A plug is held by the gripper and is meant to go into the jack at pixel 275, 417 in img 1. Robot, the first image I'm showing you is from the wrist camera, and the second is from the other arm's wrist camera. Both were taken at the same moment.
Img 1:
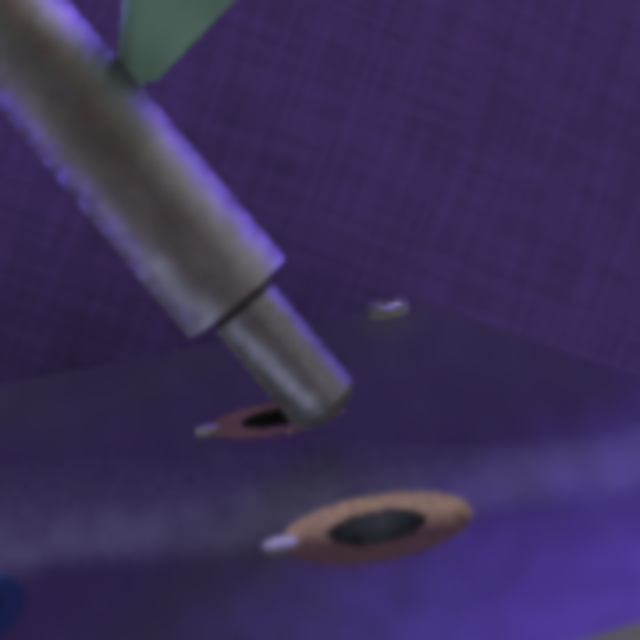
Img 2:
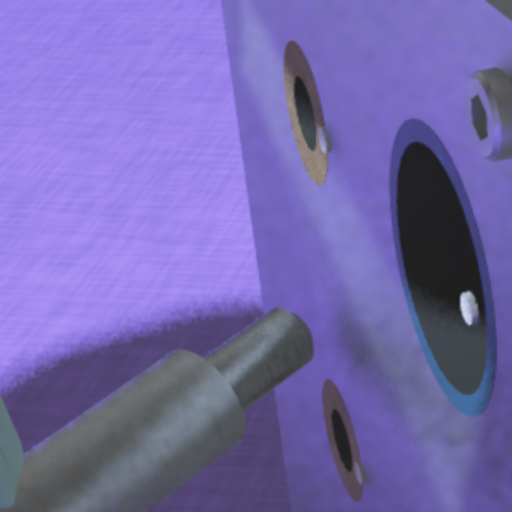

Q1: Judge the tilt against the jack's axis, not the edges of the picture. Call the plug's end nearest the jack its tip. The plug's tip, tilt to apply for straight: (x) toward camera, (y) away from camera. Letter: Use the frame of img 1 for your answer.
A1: y
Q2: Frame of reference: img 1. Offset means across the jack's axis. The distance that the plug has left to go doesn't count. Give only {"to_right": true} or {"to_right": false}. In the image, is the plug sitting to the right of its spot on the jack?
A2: {"to_right": true}
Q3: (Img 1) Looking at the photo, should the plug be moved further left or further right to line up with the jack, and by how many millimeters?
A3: Further left, 4.3 mm
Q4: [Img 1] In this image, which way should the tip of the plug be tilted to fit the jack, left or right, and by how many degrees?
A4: Left, 30 degrees
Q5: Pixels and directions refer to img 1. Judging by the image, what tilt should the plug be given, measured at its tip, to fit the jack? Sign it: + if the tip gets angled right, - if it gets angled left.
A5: -30°
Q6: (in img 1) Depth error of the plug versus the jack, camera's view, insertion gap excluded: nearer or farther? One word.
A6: nearer
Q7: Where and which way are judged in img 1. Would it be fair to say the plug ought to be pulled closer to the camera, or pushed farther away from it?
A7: pushed
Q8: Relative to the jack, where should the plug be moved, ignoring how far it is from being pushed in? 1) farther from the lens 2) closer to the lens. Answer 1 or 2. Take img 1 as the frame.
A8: 1
